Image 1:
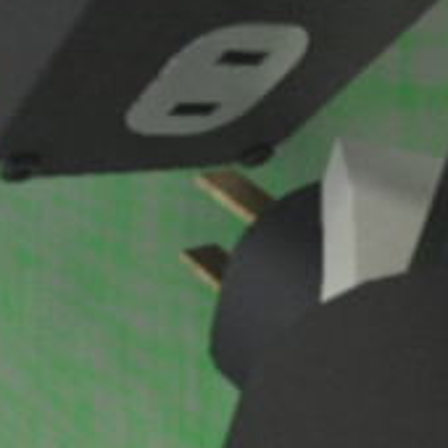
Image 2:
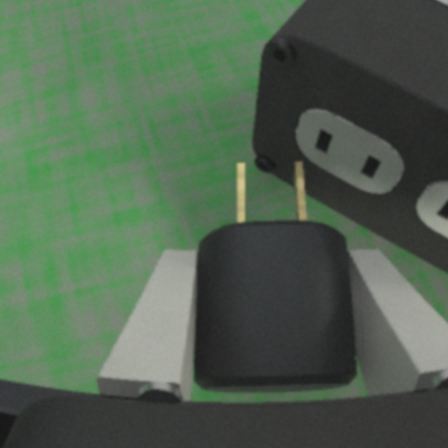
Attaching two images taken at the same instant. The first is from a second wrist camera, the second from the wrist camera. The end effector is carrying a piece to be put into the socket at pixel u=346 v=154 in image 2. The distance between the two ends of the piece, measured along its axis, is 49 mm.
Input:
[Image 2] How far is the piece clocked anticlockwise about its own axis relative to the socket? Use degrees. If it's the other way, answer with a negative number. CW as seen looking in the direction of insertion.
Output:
4
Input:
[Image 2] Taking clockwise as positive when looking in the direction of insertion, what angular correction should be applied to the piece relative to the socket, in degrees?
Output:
4°
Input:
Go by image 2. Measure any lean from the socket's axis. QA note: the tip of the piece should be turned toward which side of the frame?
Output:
Right
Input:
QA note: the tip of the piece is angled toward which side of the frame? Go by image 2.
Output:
Left
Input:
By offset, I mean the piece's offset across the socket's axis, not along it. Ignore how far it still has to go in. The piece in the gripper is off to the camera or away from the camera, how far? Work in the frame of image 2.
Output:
Away from the camera, 3 mm.
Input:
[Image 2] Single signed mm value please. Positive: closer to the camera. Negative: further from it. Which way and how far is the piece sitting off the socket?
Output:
-3
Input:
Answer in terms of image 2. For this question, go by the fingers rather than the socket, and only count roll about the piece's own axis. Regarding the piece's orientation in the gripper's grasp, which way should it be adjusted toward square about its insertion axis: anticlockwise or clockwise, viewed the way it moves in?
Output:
Clockwise
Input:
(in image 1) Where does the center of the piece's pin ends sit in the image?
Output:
(204, 212)
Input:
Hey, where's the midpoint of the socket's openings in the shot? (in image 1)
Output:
(217, 84)
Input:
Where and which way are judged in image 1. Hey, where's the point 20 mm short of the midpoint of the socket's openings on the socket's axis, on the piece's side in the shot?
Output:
(273, 212)
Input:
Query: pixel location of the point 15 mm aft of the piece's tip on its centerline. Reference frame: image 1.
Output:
(272, 266)
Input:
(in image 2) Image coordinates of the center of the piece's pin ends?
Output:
(269, 168)
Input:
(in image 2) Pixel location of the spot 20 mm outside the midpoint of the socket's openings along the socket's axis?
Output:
(305, 219)
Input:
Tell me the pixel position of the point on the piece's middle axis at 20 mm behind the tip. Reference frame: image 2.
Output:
(272, 251)
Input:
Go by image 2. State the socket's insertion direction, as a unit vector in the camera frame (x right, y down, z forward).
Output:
[0.57, -0.64, 0.52]
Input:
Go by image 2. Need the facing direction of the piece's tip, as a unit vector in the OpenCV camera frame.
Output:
[0.02, -0.79, 0.61]
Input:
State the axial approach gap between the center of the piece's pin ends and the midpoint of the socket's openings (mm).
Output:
13
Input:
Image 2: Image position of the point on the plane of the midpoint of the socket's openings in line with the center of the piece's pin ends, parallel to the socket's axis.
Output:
(298, 129)
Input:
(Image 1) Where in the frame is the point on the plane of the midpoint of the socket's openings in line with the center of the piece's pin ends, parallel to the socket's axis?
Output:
(173, 134)
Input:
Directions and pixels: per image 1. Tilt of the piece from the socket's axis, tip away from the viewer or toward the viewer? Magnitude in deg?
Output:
26° away
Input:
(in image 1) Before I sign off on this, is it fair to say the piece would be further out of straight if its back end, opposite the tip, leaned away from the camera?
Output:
No
